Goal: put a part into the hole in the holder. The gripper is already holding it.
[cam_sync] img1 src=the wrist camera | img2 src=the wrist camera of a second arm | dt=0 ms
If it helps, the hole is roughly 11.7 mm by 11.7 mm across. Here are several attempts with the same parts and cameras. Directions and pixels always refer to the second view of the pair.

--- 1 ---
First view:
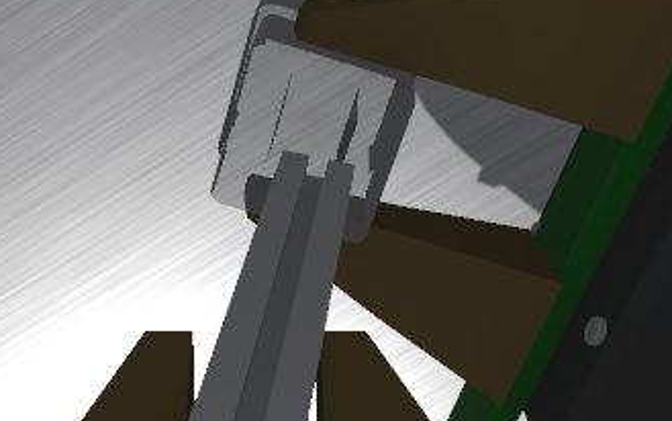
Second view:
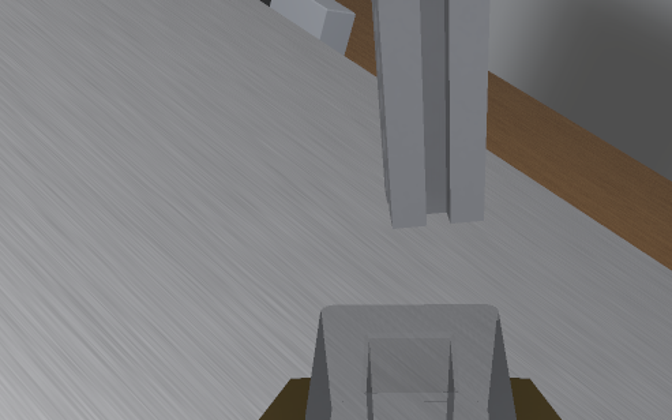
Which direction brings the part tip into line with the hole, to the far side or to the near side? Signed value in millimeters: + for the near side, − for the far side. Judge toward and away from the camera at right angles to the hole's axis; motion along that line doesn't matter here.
-0.7
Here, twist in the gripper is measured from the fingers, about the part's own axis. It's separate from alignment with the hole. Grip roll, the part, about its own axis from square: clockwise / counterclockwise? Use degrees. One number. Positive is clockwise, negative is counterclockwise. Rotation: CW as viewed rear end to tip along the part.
9

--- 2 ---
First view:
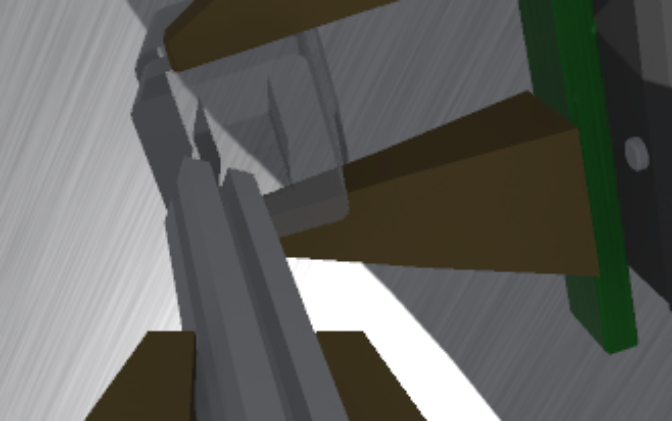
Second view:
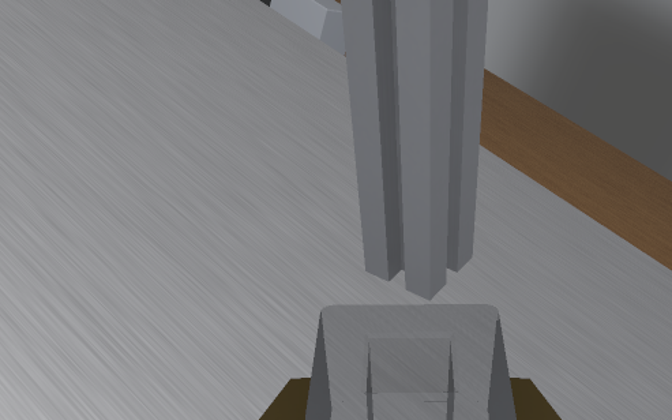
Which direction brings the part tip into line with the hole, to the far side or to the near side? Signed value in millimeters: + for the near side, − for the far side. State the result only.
4.4
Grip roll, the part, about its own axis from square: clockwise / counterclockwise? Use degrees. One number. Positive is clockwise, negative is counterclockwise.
18

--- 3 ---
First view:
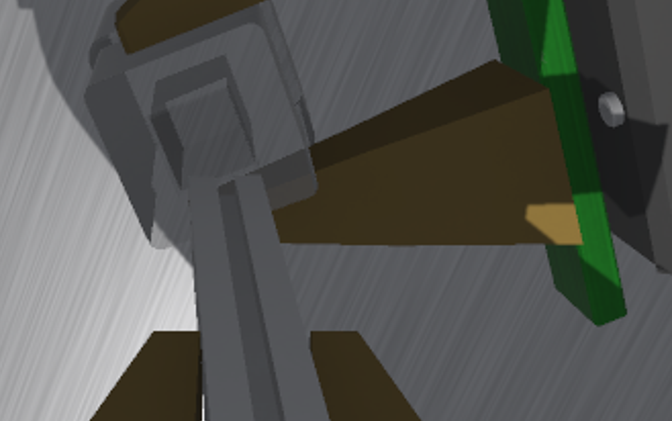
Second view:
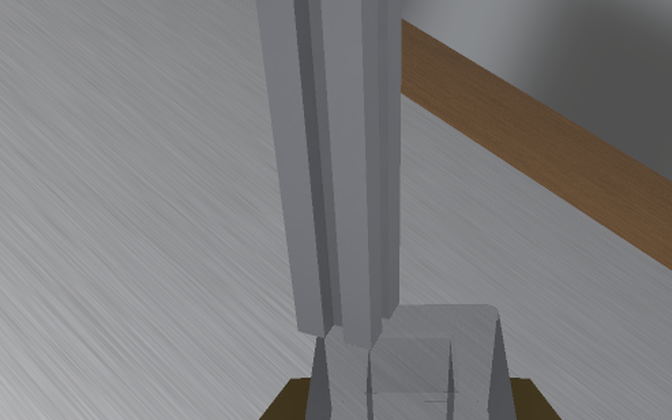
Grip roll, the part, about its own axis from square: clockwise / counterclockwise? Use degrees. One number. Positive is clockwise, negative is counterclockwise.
0
